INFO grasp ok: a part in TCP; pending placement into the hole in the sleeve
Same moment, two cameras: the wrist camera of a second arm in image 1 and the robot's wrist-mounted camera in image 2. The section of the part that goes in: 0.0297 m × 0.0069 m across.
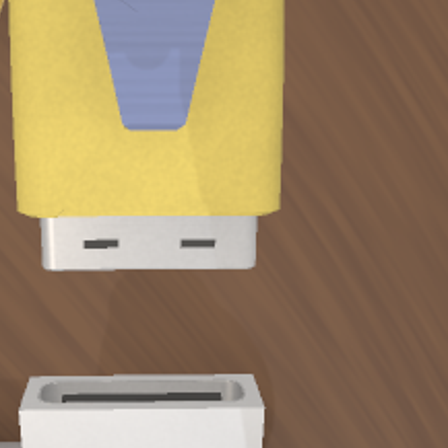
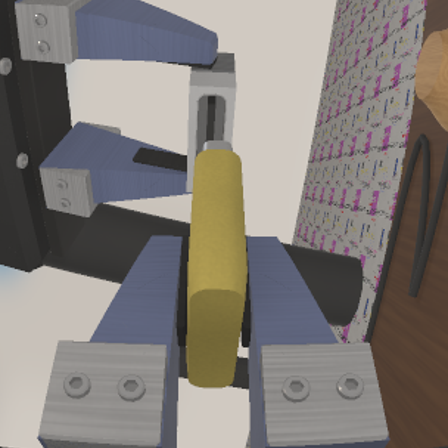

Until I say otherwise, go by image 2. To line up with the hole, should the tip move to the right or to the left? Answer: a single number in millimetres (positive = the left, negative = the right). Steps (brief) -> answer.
Tip at (214, 190), hole at (209, 143)
Gap along the axis ≈ 19.2 mm
Pushed straight in, it lands at (215, 147)
Its miss has a component of 5.6 px to the right
Scale that way ≈ 3.61 px/mm
Offset = 5.6 / 3.61 = 1.6 mm
Answer: +1.6
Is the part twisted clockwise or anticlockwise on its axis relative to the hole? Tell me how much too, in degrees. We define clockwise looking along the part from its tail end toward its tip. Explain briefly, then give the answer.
Across its tip, its midline runs from (201, 189) to (228, 190)
Matched to the hole, that would run from (201, 189) to (228, 190)
So it's rolled about 0°
Answer: 0°
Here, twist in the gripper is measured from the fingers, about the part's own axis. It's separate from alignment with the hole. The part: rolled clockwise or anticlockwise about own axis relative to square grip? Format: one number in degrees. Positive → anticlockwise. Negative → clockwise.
-3
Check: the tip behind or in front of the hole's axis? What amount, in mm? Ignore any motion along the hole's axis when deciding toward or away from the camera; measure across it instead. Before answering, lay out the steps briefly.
Image 2: tip at (214, 190), hole at (209, 143)
Image 1: tip at (149, 263), hole at (141, 391)
Let g be the gap along the axis, d the offset away from image 2's camera, and s the offset to the right in image 2
s ≈ 1.5 mm
In image 2 it looks 11.6 mm out along the axis: 0.55 g + 0.84 d - 0.01 s = 11.6
In image 1 it looks 18.1 mm out along the axis: 0.91 g + 0.01 d + 0.41 s = 18.1
Solving: g = 19.2 mm, d = 1.3 mm
Answer: behind, 1.3 mm
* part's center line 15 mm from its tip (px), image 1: (148, 158)
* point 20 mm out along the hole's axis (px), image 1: (140, 260)
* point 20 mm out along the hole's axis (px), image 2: (208, 188)
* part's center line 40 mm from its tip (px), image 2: (213, 319)
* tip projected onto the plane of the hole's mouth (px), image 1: (149, 386)
